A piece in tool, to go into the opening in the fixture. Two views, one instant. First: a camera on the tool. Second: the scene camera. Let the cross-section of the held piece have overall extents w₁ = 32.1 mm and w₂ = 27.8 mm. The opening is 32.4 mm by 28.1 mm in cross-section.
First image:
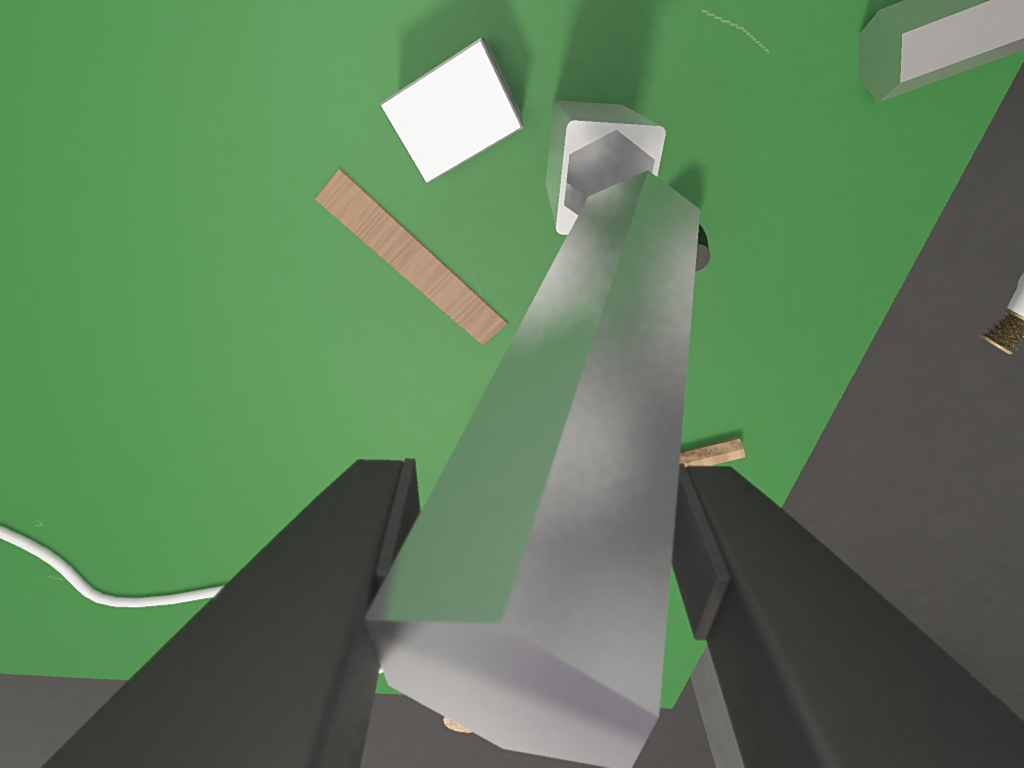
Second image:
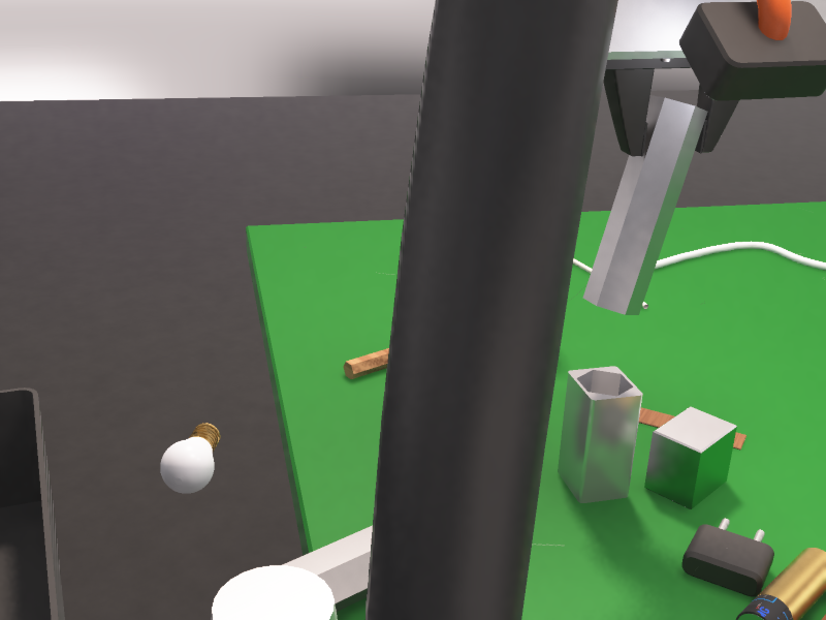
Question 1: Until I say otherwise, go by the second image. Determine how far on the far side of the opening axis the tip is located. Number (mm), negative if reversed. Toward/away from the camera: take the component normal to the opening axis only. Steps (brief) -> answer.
The second image: tip at (610, 306), opening at (604, 382)
The first image: tip at (637, 233), opening at (608, 183)
Let g be the gap along the axis, d the offset away from the second image's camera, and s the offset to the right in the second image
s ≈ -1.9 mm
In the second image it looks 42.2 mm out along the axis: 0.89 g + 0.46 d = 42.2
In the first image it looks -1.0 mm across the axis (right is positive): -0.94 d - 0.33 s = -1.0
Solving: g = 46.5 mm, d = 1.7 mm
Final answer: 1.7
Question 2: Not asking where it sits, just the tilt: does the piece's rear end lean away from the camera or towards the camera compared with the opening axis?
away
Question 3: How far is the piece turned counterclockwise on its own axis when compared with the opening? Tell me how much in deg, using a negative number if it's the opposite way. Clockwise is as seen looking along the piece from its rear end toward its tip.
2
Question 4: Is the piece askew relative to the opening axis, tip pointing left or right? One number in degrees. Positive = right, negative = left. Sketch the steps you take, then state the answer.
Tip at (610, 306)
50 mm back along its center line: (639, 220)
If it were straight, that would be at (621, 221)
The difference has a component of 18.0 px right
At about 1.89 px/mm, that's 18.0 / 1.89 = 9.5 mm
Its rear end leans asin(9.5 / 50) = 11° that way, so its tip points left
Final answer: -11
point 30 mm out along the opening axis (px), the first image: (624, 206)
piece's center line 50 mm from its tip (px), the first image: (606, 339)
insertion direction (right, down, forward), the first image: [0.00, -0.55, 0.84]
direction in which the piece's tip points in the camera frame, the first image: [0.29, -0.62, 0.73]
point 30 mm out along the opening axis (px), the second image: (610, 335)
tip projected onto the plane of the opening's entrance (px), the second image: (601, 380)
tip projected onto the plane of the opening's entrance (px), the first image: (609, 190)
